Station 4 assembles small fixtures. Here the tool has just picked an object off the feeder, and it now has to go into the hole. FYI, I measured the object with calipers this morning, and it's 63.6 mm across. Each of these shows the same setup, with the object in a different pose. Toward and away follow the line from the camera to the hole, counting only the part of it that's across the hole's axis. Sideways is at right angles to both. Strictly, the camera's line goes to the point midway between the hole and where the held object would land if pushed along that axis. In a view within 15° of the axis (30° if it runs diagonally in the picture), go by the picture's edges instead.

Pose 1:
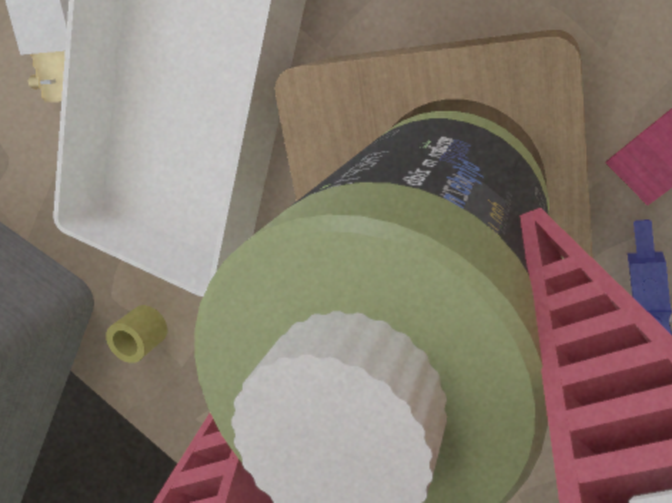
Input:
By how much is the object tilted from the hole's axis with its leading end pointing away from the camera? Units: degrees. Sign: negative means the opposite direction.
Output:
+2

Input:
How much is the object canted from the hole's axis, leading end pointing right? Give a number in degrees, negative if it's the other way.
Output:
-1

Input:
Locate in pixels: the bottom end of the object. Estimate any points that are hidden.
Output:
(449, 205)

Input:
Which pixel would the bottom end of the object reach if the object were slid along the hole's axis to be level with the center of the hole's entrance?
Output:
(462, 182)

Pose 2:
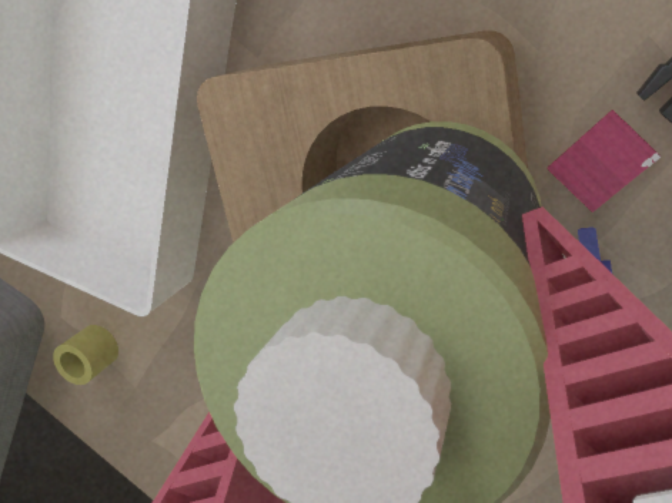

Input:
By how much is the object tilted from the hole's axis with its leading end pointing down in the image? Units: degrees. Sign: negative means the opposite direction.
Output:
+5

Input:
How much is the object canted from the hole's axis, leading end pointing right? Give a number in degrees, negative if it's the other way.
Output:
-3

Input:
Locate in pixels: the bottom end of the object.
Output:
(443, 215)

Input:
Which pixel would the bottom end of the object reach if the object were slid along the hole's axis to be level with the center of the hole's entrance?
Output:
(448, 208)

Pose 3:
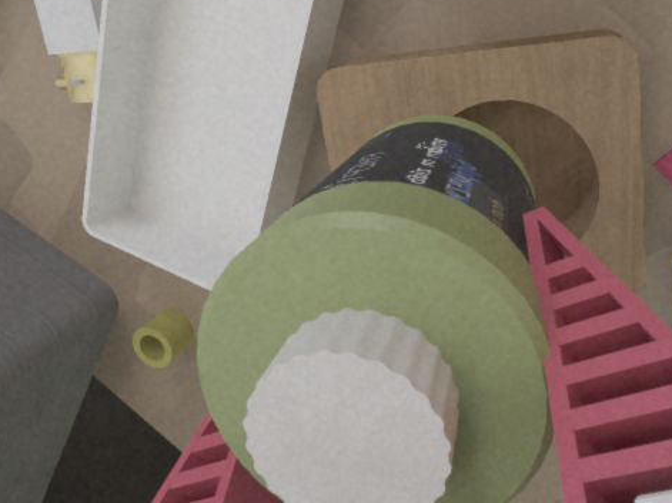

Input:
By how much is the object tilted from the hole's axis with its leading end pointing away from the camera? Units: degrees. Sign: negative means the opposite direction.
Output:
+4

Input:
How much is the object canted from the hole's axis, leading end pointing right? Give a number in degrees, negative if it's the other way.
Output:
-4

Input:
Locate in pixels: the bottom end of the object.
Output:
(437, 208)

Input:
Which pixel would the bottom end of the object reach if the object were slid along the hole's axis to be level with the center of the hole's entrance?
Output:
(451, 185)

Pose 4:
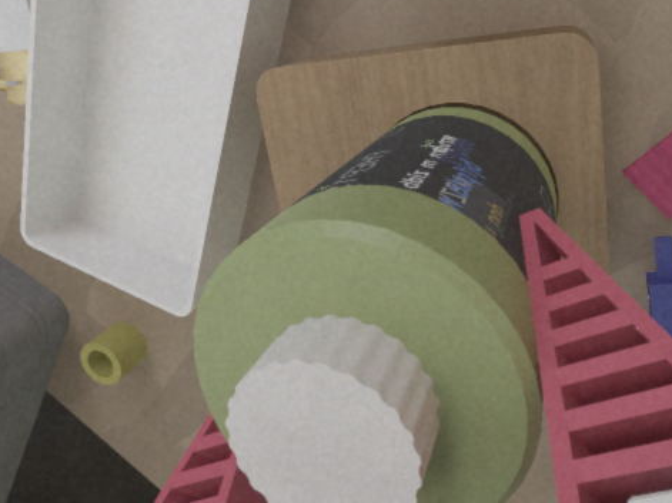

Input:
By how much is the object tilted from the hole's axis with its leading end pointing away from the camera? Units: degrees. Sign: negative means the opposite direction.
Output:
0

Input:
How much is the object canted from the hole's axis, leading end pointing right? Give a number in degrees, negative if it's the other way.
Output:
0

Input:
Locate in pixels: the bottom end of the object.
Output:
(456, 201)

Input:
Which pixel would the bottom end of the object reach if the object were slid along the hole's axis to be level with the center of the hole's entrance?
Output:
(457, 198)

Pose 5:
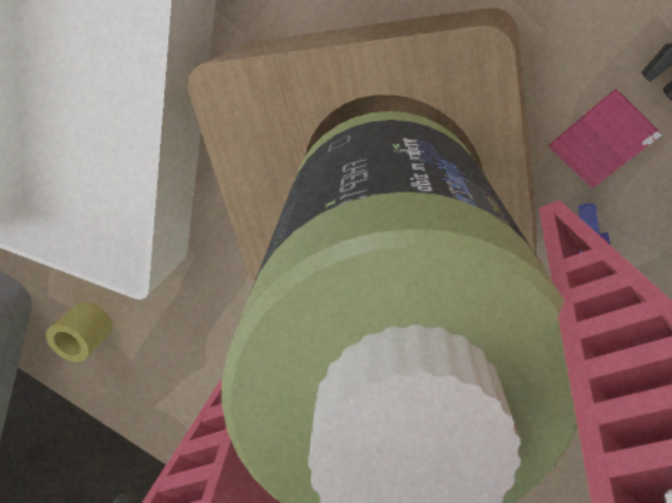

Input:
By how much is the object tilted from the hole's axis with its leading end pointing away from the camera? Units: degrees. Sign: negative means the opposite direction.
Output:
+14

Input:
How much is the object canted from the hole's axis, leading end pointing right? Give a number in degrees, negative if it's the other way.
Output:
-11

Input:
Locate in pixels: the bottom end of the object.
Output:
(388, 203)

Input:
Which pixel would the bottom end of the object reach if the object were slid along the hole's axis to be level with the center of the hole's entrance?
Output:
(395, 190)

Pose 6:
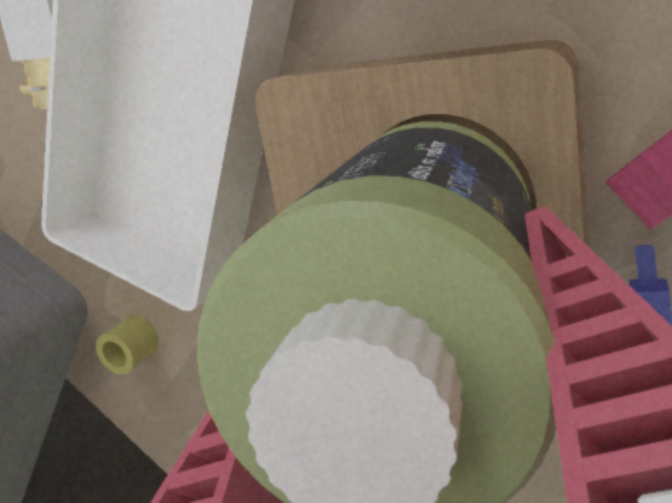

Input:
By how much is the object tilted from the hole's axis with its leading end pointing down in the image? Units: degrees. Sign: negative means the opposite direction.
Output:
+5

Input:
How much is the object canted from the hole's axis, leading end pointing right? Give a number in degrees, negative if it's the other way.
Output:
-9

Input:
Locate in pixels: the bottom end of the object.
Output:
(433, 215)

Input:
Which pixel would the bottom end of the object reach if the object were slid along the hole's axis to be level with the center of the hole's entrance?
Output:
(440, 205)

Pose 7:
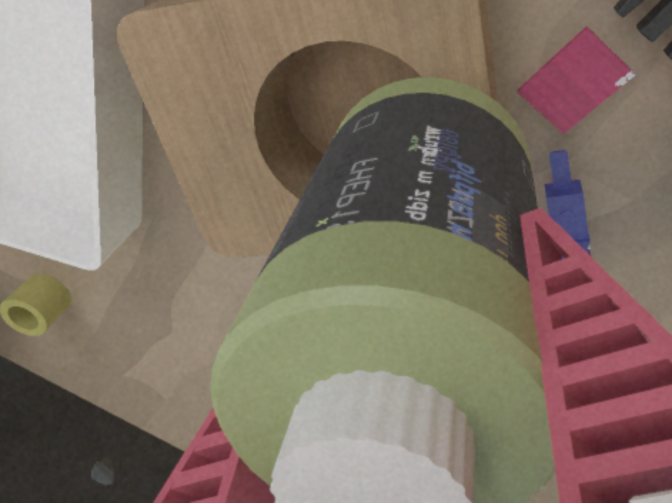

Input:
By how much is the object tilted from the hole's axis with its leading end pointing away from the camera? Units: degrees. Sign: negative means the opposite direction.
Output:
+1

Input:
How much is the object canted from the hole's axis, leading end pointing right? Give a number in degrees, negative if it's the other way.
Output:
-1

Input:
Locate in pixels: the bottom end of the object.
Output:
(429, 168)

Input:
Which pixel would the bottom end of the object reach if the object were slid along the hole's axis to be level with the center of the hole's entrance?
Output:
(430, 167)

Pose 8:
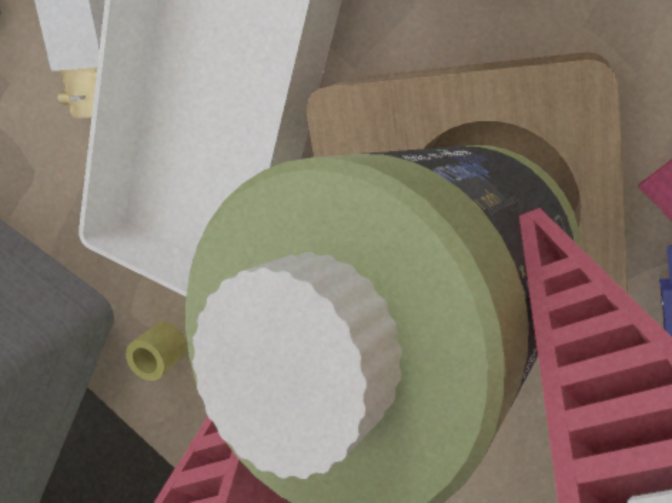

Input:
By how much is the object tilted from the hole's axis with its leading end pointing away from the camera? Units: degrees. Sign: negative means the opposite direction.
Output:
+8

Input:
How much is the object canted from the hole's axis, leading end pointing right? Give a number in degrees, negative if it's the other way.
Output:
+11

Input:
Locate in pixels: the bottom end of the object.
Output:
(480, 242)

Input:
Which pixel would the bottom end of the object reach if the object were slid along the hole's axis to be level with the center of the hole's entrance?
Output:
(491, 215)
